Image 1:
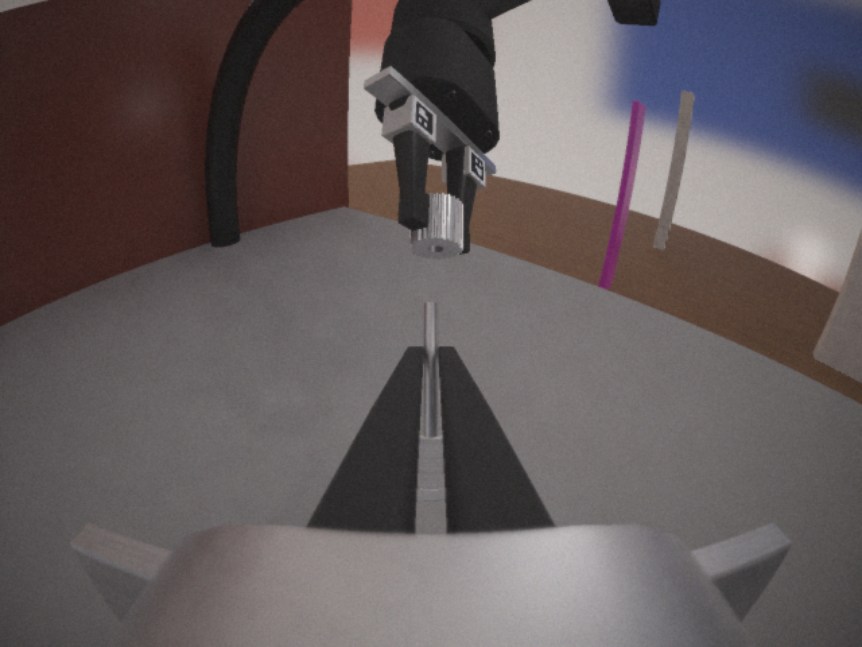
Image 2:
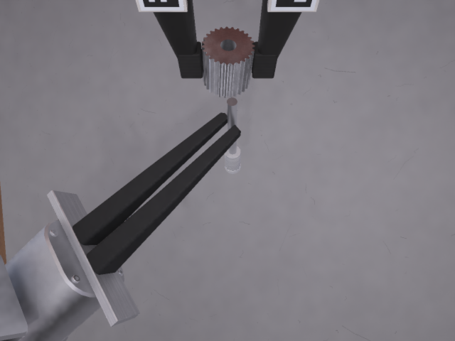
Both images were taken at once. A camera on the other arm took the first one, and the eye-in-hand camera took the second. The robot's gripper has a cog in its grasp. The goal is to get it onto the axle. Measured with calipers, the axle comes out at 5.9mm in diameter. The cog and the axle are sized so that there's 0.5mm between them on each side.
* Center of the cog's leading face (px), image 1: (435, 249)
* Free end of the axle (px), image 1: (431, 303)
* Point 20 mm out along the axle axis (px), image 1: (431, 258)
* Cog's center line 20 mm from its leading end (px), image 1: (437, 207)
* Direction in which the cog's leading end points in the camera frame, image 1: [-0.04, 0.97, -0.23]
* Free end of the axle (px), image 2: (232, 101)
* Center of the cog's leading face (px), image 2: (226, 79)
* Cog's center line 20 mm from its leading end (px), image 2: (228, 46)
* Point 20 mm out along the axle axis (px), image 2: (231, 76)
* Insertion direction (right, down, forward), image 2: [0.02, 0.44, 0.90]
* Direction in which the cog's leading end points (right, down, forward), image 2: [-0.04, 0.45, 0.89]
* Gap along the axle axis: 22.5 mm
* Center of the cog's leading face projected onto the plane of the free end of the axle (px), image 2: (227, 108)
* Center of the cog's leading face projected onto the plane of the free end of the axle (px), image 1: (436, 301)

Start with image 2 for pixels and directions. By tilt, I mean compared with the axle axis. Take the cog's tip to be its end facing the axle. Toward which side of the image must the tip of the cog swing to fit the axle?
Right

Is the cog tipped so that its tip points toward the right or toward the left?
Its tip points toward the left.

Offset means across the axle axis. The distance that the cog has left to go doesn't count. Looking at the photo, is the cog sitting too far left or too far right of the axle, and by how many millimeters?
Too far left, 2.7 mm

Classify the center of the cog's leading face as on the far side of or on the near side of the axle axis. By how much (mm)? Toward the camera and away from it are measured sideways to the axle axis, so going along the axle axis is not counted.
Near side, 4.4 mm

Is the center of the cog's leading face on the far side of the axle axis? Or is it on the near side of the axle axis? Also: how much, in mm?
Near side, 4.4 mm
